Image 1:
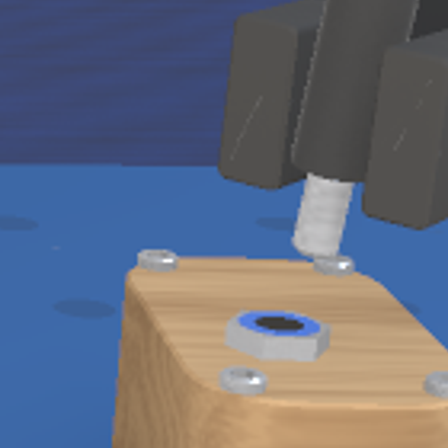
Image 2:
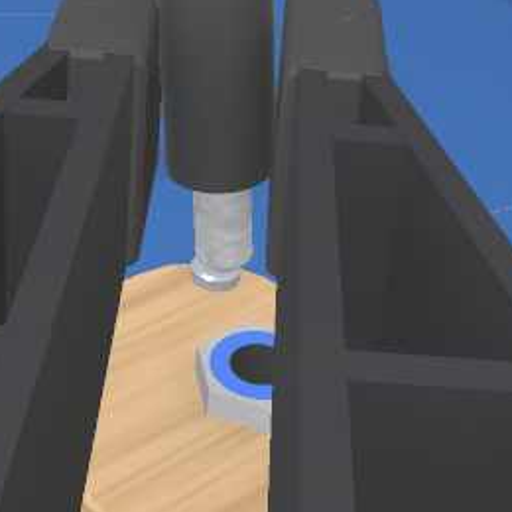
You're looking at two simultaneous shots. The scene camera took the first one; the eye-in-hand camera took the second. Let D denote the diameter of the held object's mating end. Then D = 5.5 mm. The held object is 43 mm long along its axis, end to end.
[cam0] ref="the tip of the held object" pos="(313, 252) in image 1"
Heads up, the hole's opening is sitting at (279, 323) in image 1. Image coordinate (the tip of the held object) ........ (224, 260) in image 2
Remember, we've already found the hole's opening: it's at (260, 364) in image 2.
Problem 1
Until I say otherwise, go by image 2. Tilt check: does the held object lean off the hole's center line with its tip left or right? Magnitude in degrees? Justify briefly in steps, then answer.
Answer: Tip at (224, 260)
20 mm back along its center line: (218, 78)
If it were straight, that would be at (247, 81)
The difference has a component of 29.5 px left
At about 11.11 px/mm, that's 29.5 / 11.11 = 2.7 mm
Its rear end leans asin(2.7 / 20) = 8° that way, so its tip points right
Answer: Right, 8°

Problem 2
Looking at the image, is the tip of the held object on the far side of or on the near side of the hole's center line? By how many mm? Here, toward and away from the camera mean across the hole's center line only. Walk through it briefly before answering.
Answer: Image 2: tip at (224, 260), hole at (260, 364)
Image 1: tip at (313, 252), hole at (279, 323)
Let g be the gap along the axis, d the offset away from image 2's camera, and s the offset to the right in image 2
s ≈ -4.9 mm
In image 2 it looks 9.2 mm out along the axis: 0.76 g + 0.65 d + 0.02 s = 9.2
In image 1 it looks 9.0 mm out along the axis: 0.96 g - 0.25 d + 0.15 s = 9.0
Solving: g = 10.6 mm, d = 1.9 mm
Answer: Far side, 1.9 mm

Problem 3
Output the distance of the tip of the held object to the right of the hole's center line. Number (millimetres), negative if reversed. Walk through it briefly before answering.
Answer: Tip at (224, 260), hole at (260, 364)
Gap along the axis ≈ 10.6 mm
Pushed straight in, it lands at (213, 345)
Its miss has a component of 48.6 px left
Scale that way ≈ 10.0 px/mm
Offset = 48.6 / 10.0 = 4.9 mm
Answer: -4.9
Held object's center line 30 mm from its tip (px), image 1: (368, 14)
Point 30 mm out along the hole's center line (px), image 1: (303, 87)
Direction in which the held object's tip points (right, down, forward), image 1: [-0.14, 0.92, 0.36]
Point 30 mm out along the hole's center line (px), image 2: (298, 105)
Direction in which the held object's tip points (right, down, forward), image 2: [0.00, 0.89, 0.46]
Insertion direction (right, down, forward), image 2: [-0.14, 0.88, 0.46]
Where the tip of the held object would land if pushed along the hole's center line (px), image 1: (304, 336)
